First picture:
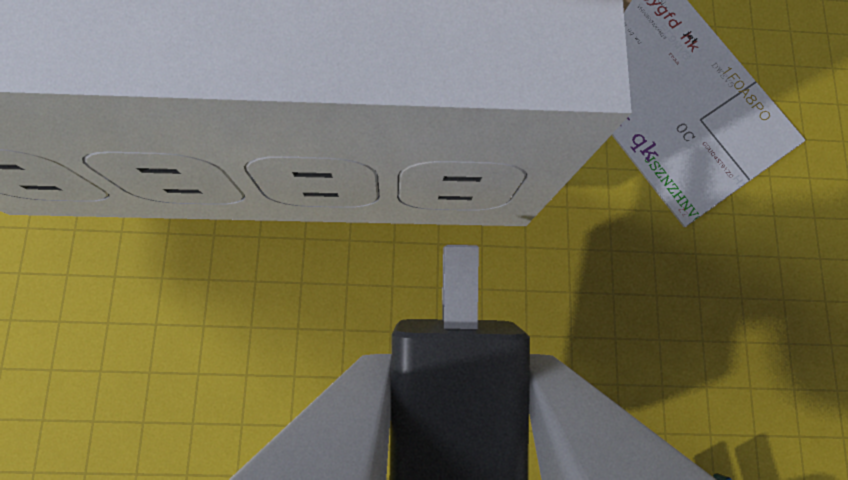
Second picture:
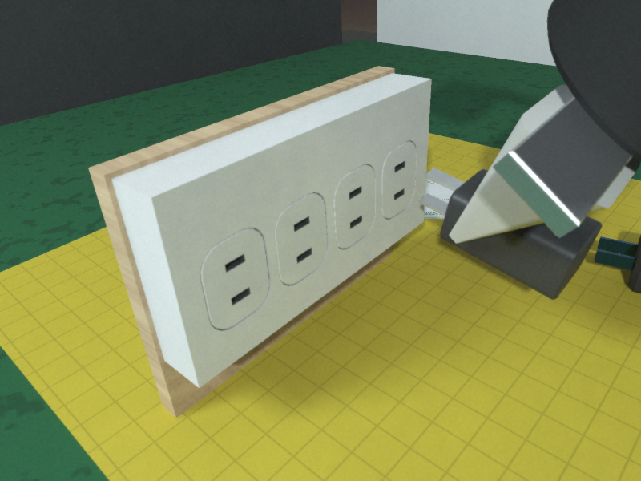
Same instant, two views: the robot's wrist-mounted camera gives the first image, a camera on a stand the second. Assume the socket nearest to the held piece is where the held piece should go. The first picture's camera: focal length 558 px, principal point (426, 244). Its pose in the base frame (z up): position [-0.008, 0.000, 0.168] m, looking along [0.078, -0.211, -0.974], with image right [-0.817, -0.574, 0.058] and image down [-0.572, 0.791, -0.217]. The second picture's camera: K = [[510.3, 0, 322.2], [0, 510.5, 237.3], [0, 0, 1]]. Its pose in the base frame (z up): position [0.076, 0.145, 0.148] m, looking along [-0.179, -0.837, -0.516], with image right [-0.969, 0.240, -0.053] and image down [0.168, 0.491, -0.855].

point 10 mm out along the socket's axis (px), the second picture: (420, 186)
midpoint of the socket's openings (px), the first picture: (458, 189)
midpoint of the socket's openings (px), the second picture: (399, 180)
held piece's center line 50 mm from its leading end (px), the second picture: (543, 244)
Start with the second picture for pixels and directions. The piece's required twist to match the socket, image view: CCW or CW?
CW
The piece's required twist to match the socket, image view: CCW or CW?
CW
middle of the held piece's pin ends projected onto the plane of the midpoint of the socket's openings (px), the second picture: (399, 177)
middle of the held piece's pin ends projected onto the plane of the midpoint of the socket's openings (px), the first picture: (459, 186)
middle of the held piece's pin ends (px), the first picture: (459, 245)
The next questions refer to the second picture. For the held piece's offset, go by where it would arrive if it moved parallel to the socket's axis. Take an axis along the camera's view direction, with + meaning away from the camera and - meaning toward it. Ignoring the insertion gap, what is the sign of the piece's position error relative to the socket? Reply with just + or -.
-
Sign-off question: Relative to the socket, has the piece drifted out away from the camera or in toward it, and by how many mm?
In toward the camera, 1 mm
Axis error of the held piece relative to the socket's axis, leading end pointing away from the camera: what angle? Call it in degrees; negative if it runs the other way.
-5.9
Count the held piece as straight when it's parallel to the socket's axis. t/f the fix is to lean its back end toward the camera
true
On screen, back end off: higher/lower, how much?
Lower, 10.1°
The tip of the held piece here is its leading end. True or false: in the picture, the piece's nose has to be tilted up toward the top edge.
False
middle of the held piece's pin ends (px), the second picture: (425, 185)
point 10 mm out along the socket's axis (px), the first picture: (458, 235)
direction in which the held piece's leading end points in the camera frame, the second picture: [-0.75, -0.47, 0.47]
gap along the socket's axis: 12 mm
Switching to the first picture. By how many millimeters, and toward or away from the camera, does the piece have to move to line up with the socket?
1 mm away from the camera.
